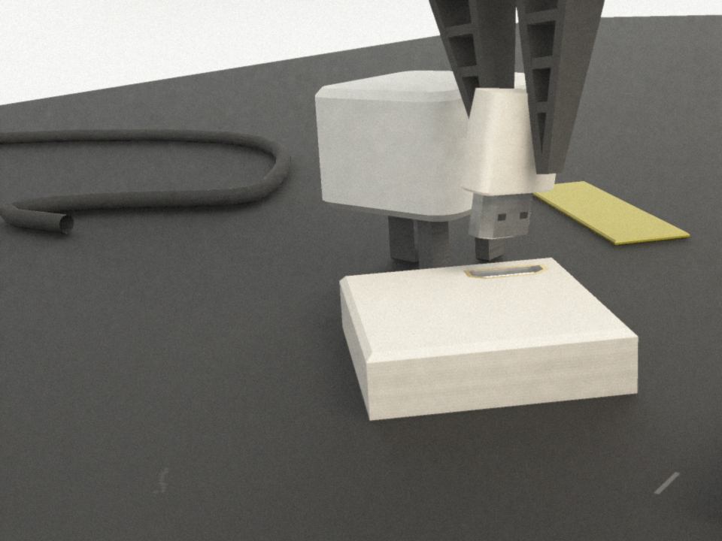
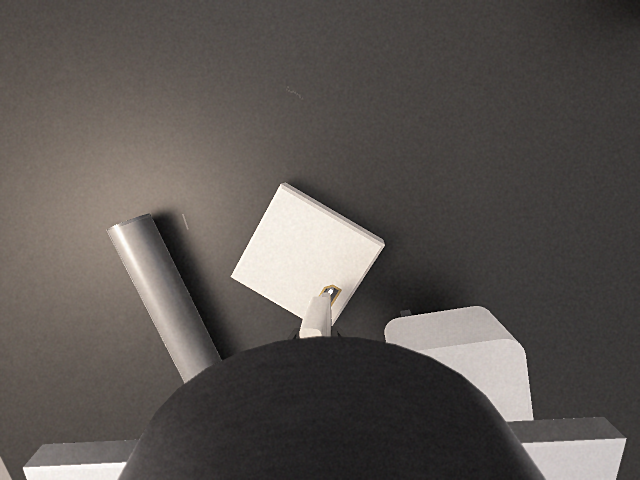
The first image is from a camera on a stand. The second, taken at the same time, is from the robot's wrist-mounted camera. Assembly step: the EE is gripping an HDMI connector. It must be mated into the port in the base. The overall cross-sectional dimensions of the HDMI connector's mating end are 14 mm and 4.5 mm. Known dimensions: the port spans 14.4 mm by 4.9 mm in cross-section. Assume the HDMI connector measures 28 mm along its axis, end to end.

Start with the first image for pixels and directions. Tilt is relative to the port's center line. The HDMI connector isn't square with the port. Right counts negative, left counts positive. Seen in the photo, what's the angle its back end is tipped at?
-9°

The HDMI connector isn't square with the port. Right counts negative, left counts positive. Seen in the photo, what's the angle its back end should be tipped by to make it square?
9°

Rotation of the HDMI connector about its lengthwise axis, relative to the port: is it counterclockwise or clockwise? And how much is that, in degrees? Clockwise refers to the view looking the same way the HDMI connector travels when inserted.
Counterclockwise, 32°

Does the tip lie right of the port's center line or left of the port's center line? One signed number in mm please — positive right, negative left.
-0.9

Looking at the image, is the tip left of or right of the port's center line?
Left

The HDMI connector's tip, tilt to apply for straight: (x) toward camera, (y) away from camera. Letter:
y
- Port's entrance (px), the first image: (507, 271)
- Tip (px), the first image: (501, 234)
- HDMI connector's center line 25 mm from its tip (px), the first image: (518, 107)
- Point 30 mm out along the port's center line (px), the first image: (503, 120)
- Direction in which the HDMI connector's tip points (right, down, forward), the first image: [-0.09, 0.96, 0.26]
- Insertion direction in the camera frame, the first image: [0.06, 0.96, 0.28]
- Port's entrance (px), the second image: (324, 301)
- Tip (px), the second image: (325, 308)
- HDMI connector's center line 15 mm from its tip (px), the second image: (319, 330)
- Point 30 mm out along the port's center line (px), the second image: (318, 337)
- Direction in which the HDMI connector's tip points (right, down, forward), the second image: [0.19, -0.33, 0.92]
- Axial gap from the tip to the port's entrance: 7.5 mm
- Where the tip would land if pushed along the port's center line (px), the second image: (326, 300)
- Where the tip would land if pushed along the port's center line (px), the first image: (502, 271)

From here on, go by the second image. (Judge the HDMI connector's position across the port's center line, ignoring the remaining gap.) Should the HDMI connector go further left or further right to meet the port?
left
